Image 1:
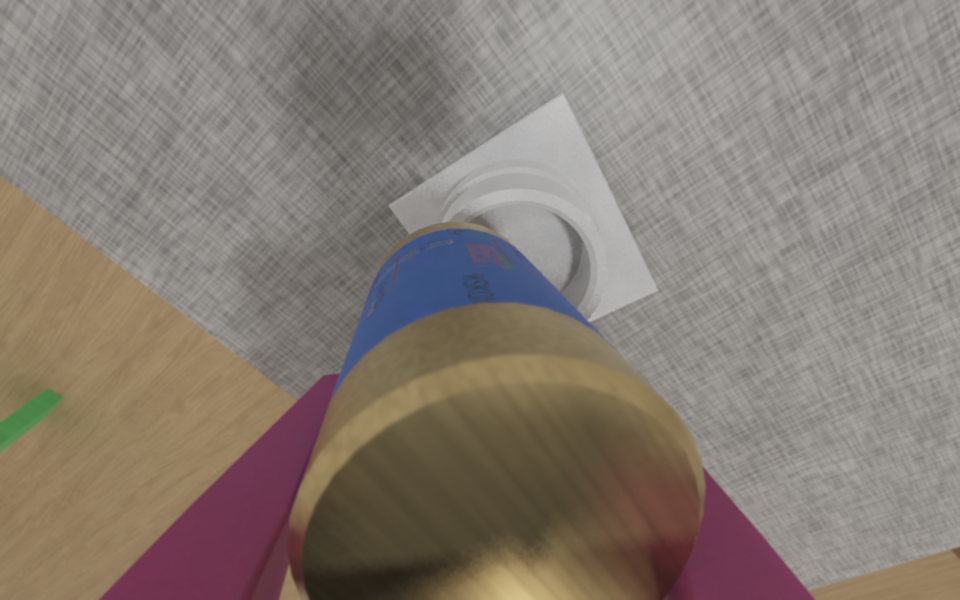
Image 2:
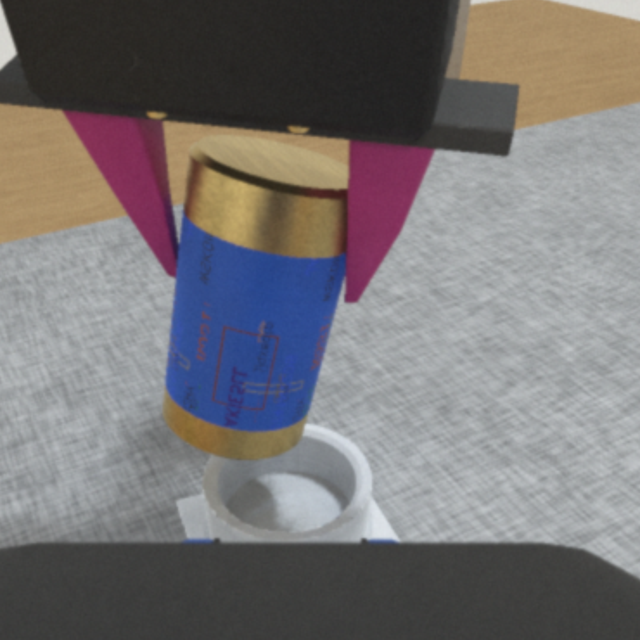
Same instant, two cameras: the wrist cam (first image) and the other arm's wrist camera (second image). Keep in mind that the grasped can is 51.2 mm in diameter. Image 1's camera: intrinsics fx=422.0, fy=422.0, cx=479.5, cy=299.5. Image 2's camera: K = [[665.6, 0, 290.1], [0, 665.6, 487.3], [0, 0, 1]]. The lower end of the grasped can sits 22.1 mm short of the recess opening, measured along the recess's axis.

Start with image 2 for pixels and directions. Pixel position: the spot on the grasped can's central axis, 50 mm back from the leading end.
[257, 289]
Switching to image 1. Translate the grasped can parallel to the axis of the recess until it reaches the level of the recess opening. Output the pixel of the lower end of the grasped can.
[461, 272]
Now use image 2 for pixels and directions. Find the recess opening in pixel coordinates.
[286, 476]
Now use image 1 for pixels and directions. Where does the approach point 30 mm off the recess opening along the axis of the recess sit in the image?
[518, 323]
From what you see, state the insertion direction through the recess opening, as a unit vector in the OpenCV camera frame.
[0.06, -0.49, 0.87]
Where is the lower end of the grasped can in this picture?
[454, 302]
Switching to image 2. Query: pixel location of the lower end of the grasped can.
[233, 420]
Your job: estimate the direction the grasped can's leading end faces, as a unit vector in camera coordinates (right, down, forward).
[-0.20, 0.77, 0.60]
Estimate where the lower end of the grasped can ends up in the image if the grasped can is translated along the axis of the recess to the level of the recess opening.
[237, 465]
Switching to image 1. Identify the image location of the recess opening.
[516, 278]
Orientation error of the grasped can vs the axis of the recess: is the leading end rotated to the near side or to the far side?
far side
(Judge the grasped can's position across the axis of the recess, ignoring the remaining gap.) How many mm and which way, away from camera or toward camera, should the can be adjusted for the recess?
1 mm away from the camera.
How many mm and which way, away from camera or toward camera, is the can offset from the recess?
1 mm toward the camera.
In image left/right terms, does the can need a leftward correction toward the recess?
No
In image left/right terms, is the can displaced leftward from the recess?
Yes
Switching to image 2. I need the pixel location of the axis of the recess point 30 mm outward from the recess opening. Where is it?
[285, 413]
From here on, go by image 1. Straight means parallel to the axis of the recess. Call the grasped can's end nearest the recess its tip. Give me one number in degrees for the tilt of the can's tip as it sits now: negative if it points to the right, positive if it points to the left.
+10°
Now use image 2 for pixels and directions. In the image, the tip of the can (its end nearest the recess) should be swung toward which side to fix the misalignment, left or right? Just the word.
right
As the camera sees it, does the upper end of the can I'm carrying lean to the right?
Yes
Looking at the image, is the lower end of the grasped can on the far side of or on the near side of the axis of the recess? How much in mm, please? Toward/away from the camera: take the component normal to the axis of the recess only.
far side, 8 mm
